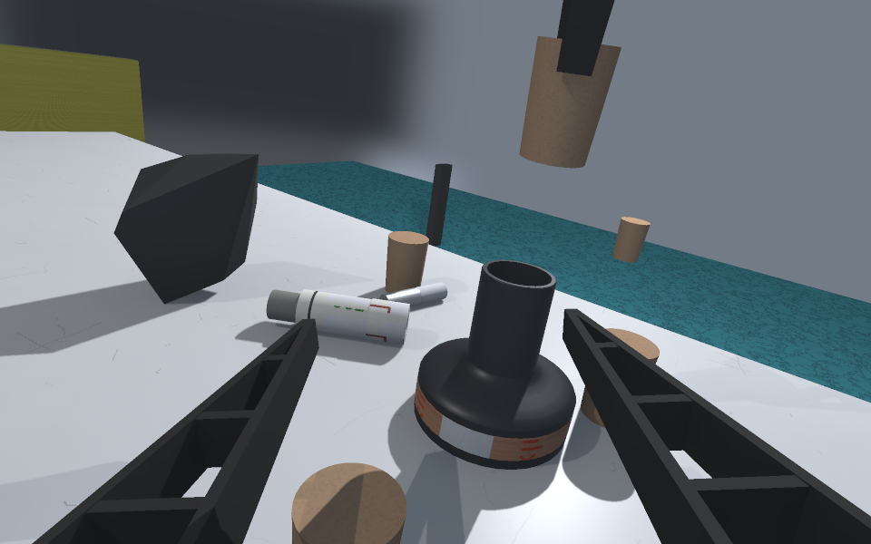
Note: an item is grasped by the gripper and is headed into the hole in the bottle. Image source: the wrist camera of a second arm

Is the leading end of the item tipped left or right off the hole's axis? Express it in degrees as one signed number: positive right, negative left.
-1
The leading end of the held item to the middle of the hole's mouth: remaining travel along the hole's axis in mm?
42.3 mm
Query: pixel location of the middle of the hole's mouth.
(519,272)
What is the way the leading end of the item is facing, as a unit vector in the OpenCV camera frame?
[-0.12, 0.89, 0.44]
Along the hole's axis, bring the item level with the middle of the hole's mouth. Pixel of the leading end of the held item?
(526,276)
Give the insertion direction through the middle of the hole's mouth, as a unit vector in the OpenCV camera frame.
[-0.13, 0.92, 0.36]
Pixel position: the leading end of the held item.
(551,158)
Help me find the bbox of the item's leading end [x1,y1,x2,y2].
[519, 150, 584, 168]
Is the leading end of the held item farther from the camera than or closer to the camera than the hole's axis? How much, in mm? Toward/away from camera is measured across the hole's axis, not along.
closer, 2.2 mm
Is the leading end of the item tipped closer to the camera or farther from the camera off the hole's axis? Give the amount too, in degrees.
farther, 5°
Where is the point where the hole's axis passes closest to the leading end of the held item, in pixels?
(543,156)
